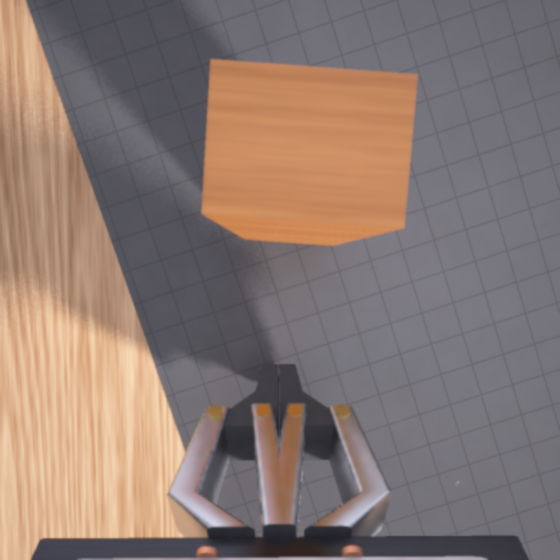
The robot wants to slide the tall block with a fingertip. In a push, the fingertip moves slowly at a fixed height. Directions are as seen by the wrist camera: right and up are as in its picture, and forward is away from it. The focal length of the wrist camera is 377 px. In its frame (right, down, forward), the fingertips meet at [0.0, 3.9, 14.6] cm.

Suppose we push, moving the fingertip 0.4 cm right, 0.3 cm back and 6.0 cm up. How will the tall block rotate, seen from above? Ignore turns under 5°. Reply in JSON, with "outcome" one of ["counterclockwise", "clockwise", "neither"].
{"outcome": "neither"}

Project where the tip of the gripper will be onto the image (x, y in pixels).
[290, 225]

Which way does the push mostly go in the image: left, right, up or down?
up

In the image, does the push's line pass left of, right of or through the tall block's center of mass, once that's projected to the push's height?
Through it
